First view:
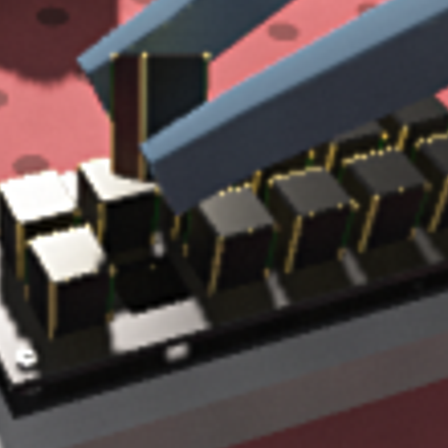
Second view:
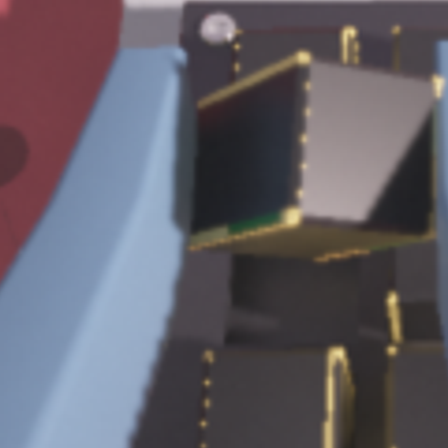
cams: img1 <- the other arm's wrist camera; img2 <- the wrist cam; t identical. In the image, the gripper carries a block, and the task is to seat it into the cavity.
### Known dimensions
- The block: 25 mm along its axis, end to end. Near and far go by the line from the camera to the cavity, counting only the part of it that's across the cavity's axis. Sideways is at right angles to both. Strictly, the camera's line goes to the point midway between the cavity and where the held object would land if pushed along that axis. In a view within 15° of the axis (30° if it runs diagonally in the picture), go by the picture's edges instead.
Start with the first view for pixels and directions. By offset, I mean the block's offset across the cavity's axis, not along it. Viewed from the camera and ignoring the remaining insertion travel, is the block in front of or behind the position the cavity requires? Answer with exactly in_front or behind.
in_front
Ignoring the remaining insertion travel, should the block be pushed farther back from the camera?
Yes.
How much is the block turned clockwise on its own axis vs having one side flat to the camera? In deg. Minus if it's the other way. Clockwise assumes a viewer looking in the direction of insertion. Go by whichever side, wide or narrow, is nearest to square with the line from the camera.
-27.5
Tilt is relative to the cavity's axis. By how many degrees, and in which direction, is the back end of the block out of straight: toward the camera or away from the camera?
33.7°, away from the camera
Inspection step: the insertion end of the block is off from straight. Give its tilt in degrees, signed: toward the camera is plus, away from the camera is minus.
33.7°
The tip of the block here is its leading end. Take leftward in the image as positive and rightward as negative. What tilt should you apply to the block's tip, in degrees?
5.4°
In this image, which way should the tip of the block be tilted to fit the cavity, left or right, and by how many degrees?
Left, 5.4 degrees
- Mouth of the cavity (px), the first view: (148, 284)
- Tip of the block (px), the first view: (157, 178)
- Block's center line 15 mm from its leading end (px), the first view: (158, 105)
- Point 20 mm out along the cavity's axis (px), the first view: (155, 219)
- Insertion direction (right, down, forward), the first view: [-0.03, 0.59, 0.81]
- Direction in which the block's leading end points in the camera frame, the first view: [0.01, 0.94, 0.34]
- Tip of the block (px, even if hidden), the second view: (257, 182)
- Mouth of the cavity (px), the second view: (294, 278)
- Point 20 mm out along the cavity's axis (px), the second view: (276, 227)
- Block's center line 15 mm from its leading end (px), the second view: (321, 162)
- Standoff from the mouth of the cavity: 0.032 m
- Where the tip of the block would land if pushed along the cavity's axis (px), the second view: (289, 272)
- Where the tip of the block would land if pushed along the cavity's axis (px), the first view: (146, 286)
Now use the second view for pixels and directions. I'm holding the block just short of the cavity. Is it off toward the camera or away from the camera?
It's off away from the camera.
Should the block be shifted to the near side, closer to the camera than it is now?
Yes
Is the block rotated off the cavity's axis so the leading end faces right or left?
Left
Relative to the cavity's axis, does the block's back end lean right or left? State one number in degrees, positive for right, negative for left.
25.0
